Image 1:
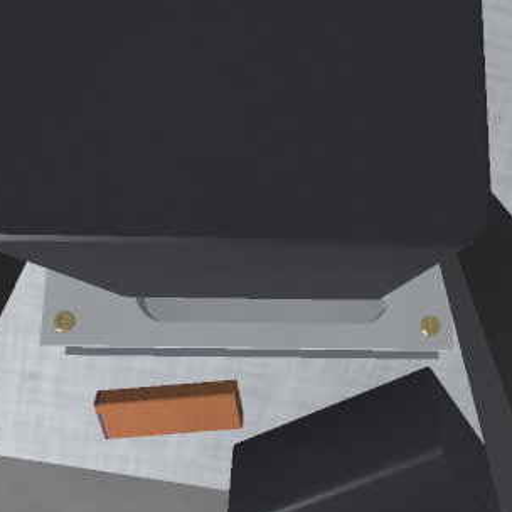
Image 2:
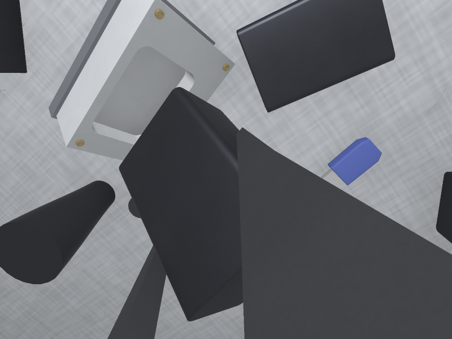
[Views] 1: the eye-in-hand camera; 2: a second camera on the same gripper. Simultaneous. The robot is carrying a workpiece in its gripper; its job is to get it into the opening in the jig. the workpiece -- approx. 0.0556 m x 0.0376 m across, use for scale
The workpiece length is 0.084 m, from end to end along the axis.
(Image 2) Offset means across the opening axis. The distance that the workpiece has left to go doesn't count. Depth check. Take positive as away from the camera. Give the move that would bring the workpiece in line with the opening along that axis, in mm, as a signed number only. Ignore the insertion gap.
+1
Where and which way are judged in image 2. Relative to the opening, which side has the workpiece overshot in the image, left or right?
Right
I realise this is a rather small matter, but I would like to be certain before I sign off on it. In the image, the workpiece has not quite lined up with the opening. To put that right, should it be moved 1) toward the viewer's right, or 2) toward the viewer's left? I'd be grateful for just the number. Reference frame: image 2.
2
